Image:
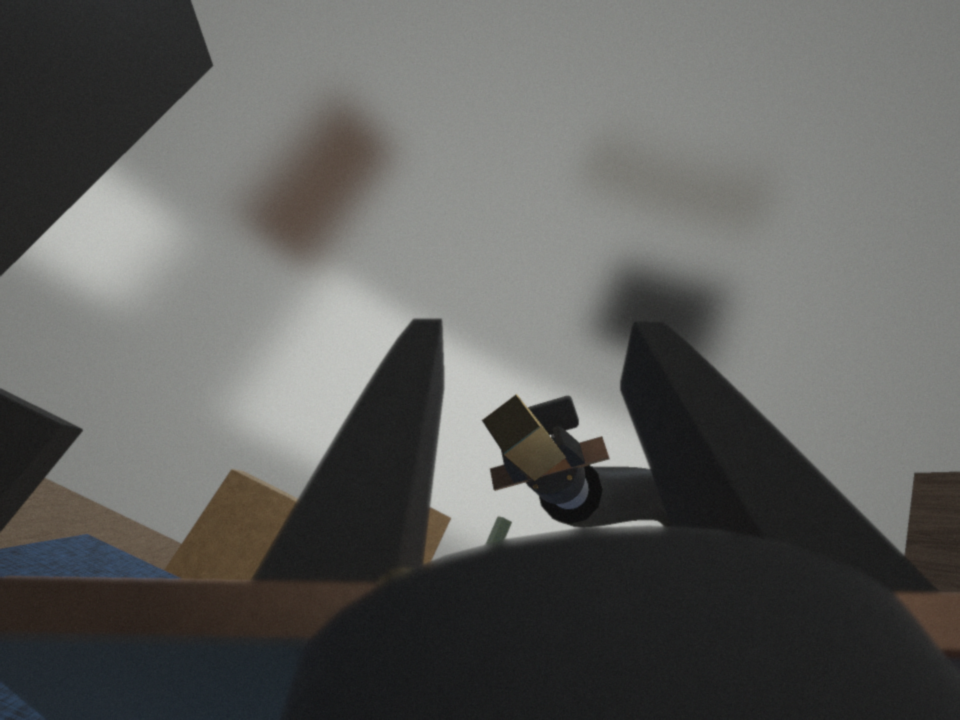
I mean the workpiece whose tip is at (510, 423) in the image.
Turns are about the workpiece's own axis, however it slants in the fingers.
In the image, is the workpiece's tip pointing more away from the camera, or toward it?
Toward

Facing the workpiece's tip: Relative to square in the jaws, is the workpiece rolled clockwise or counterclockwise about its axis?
Counterclockwise

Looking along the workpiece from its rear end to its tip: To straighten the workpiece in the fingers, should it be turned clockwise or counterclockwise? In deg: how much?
Counterclockwise, 21 deg

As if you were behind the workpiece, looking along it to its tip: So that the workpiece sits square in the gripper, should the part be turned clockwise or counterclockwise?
Counterclockwise

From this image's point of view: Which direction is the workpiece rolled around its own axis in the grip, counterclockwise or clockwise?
Counterclockwise
